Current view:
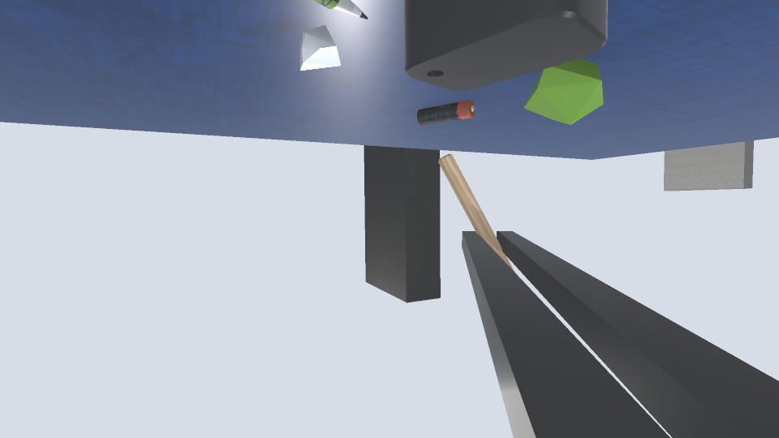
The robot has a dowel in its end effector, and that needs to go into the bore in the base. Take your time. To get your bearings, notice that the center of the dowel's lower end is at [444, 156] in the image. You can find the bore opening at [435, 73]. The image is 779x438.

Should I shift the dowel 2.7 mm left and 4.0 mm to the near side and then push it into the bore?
No. Swing the dowel's tail end 28° left and 4° to the near side, pivoting on its tip. Then make that move, and guide it straight in.
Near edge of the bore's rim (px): [435, 70]
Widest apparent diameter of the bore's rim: 18 px
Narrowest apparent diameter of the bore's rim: 6 px
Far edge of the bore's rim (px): [435, 76]
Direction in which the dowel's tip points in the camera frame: [-0.48, -0.88, -0.04]
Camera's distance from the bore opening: 12.3 cm
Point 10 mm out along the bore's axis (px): [435, 106]
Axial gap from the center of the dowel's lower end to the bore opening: 25.0 mm
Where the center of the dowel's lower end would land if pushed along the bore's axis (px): [443, 77]
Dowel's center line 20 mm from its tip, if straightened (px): [444, 218]
